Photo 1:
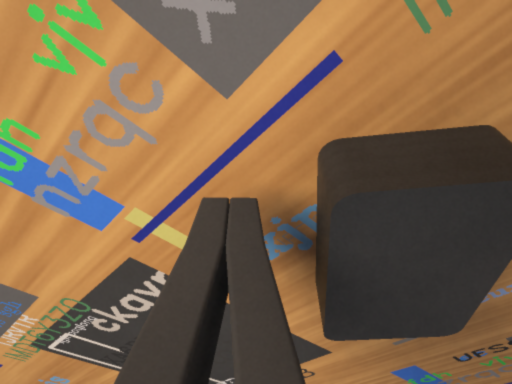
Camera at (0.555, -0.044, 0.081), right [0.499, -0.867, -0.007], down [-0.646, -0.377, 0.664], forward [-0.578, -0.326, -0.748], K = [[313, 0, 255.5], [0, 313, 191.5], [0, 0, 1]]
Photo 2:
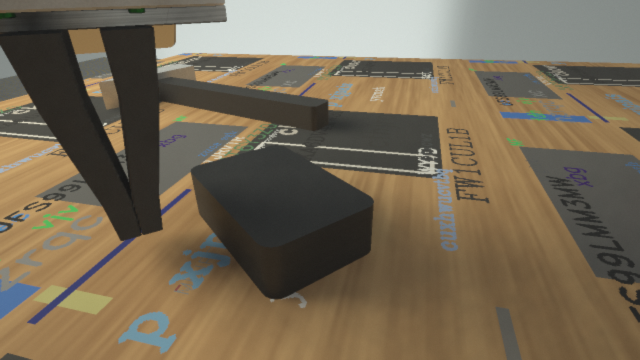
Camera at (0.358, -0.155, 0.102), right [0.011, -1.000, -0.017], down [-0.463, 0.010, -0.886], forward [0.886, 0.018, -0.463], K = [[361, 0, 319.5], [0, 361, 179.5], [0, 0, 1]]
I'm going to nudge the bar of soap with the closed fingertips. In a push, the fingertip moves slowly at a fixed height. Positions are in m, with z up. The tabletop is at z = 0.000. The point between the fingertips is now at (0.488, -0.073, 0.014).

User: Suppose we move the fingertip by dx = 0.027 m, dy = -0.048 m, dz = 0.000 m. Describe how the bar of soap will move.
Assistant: It slides, and turns clockwise by about 25° (seen from above).

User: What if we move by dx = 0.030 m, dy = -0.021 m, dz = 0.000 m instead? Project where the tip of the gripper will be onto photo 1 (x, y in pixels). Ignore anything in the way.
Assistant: (346, 188)

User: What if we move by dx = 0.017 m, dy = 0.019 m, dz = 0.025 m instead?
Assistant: (178, 236)

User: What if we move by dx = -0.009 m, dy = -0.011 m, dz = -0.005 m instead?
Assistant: (248, 241)
